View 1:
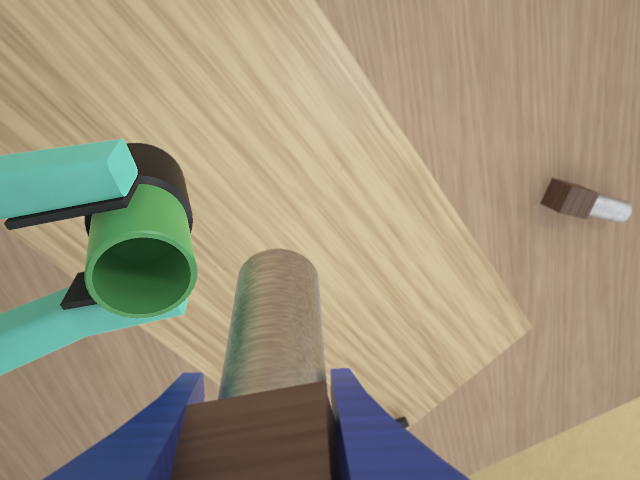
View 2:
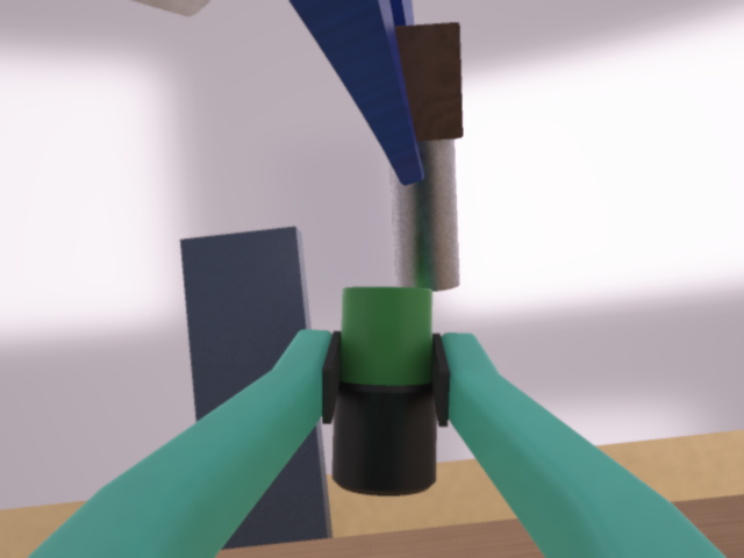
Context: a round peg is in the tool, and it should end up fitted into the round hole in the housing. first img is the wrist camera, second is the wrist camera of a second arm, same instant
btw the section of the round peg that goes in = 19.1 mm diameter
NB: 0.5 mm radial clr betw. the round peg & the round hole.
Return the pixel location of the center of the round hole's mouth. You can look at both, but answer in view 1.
[143, 277]

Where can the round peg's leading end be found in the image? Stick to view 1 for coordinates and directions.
[278, 282]

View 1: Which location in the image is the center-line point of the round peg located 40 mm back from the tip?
[272, 425]

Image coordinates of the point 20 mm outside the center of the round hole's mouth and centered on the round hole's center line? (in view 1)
[145, 339]

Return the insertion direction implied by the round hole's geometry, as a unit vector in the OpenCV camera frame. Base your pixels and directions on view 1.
[-0.31, -0.52, 0.80]

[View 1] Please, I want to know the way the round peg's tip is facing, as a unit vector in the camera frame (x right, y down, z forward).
[-0.04, -0.52, 0.85]

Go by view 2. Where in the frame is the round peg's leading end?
[428, 285]

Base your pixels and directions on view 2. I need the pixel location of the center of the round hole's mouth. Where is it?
[387, 288]

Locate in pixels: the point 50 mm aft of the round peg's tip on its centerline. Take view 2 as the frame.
[420, 112]

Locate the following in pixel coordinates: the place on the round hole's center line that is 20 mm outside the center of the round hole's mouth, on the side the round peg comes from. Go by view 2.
[388, 211]

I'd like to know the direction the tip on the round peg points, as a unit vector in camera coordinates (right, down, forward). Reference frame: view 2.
[0.06, 0.98, 0.19]

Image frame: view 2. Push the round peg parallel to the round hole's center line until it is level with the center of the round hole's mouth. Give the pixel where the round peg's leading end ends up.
[428, 294]

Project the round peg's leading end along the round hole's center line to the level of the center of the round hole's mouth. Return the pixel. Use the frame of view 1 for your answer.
[275, 276]

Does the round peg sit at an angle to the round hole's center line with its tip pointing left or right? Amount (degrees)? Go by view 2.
Right, 4°

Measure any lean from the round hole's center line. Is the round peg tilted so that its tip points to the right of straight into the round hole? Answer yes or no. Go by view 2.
yes

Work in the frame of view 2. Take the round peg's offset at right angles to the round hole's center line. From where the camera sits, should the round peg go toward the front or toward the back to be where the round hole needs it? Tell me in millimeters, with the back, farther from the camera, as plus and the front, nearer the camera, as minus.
-28 mm

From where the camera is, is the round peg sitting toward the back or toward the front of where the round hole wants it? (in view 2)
back

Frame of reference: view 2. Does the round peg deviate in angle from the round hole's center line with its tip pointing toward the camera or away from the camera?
Away

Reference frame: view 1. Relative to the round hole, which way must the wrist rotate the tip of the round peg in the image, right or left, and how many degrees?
Left, 15 degrees
